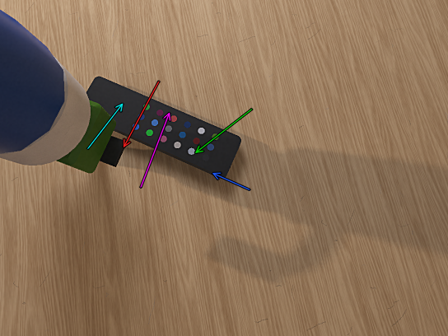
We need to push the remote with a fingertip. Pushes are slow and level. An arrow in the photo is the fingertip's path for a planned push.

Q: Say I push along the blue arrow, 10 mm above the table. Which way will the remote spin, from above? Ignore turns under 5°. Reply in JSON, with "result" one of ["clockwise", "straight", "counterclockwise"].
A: {"result": "straight"}
